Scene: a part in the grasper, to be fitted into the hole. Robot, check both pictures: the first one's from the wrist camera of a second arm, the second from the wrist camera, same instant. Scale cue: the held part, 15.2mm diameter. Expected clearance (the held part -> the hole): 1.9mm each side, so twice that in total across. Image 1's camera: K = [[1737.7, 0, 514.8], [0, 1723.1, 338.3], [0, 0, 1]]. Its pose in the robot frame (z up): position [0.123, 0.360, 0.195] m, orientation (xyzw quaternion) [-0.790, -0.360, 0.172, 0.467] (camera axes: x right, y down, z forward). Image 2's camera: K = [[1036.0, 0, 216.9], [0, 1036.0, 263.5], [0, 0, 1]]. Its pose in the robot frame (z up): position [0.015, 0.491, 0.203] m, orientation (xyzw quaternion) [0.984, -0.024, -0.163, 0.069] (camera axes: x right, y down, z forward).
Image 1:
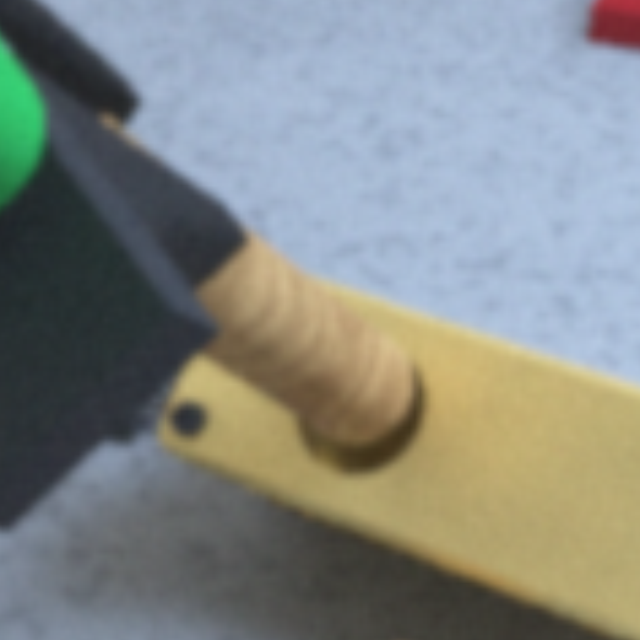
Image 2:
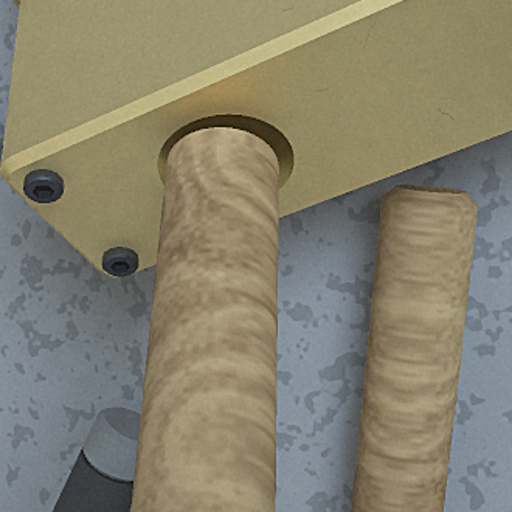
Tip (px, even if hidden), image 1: (368, 394)
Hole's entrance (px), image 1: (360, 407)
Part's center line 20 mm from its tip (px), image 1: (298, 344)
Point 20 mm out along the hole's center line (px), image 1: (296, 368)
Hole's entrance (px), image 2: (225, 164)
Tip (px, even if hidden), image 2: (223, 157)
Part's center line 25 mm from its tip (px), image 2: (214, 305)
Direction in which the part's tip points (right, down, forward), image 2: [0.04, -0.78, 0.62]
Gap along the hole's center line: 1 mm
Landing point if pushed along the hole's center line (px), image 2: (223, 154)
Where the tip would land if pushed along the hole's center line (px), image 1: (369, 395)

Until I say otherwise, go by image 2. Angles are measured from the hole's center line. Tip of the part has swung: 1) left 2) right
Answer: 2

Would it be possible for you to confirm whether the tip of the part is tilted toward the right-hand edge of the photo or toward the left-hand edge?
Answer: It is tilted toward the right-hand edge.

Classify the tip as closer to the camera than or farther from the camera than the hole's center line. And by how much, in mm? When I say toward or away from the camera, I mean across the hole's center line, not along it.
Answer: 2 mm closer

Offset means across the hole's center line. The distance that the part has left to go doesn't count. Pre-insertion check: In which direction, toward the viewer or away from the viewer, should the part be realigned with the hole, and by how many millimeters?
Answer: Away from the viewer, 2 mm

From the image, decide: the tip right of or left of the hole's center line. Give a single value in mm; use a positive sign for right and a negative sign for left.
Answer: 0

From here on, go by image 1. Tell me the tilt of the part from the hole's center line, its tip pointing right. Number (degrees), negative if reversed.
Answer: 3

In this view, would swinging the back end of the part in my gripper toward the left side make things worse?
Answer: Yes
